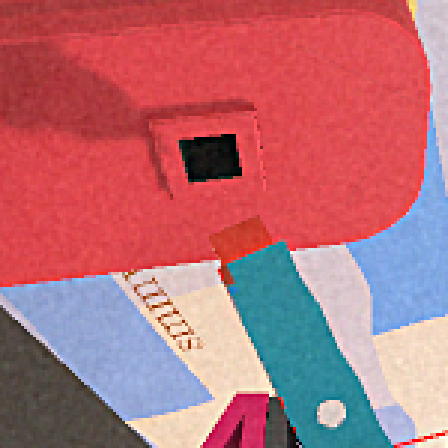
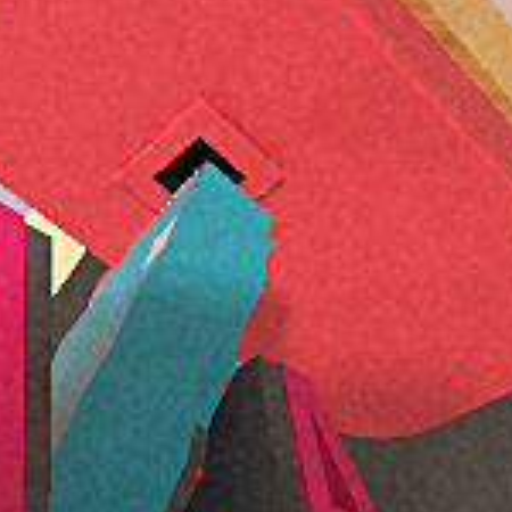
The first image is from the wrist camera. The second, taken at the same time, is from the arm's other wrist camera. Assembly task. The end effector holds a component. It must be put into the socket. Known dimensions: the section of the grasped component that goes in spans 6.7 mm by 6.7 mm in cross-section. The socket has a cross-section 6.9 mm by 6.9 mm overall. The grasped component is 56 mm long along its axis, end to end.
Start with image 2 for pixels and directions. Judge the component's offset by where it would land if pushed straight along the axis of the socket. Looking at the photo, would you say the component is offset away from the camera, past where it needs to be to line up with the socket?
No
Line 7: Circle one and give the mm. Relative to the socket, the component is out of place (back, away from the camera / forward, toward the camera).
Forward, toward the camera, 4.4 mm
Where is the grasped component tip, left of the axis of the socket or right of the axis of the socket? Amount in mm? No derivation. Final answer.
1.1 mm right
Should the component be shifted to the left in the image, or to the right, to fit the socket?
It should be shifted to the left.
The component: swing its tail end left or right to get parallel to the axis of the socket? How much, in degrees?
10° right
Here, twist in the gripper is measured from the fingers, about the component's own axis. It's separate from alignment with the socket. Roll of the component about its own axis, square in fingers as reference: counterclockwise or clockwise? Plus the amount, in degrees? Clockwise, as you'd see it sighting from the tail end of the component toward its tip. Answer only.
7° counterclockwise
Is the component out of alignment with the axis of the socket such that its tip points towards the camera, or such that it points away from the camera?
away
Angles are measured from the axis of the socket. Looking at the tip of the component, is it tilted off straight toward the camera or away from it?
Away
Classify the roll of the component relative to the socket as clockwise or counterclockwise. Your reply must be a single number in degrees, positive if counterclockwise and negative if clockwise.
7
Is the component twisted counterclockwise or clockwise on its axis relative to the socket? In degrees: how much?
7° counterclockwise
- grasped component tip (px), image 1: (239, 242)
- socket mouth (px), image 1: (211, 159)
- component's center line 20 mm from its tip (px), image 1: (300, 361)
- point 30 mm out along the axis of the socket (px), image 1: (230, 345)
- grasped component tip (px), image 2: (207, 209)
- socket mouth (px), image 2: (198, 178)
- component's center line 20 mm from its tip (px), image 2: (154, 319)
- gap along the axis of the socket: 11.3 mm
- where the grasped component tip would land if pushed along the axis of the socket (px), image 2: (211, 142)
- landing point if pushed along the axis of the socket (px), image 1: (232, 180)
